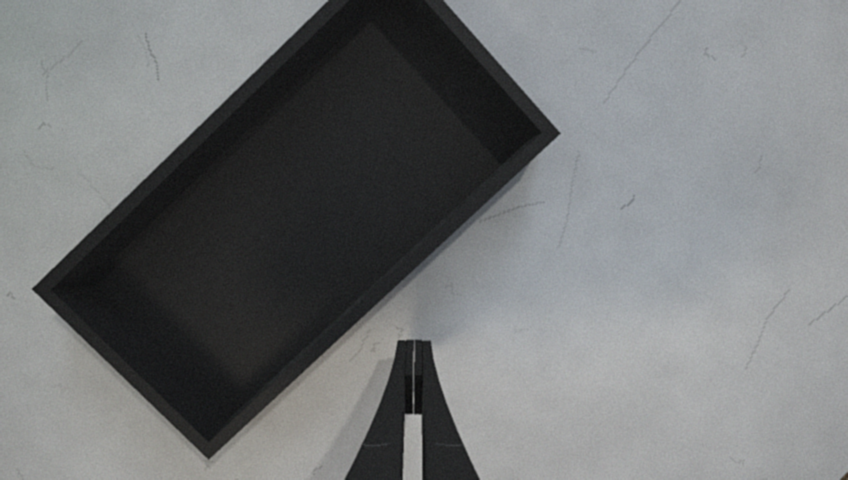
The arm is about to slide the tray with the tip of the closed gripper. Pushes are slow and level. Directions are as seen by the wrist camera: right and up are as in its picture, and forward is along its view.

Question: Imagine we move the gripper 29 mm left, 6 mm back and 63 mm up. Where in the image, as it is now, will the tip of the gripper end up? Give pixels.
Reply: (319, 160)

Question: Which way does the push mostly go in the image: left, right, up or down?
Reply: up

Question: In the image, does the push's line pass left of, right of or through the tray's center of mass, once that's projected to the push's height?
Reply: Right of it

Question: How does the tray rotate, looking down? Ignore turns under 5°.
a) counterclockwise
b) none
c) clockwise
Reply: a

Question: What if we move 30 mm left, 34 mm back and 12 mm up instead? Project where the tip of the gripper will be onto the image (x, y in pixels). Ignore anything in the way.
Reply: (284, 347)
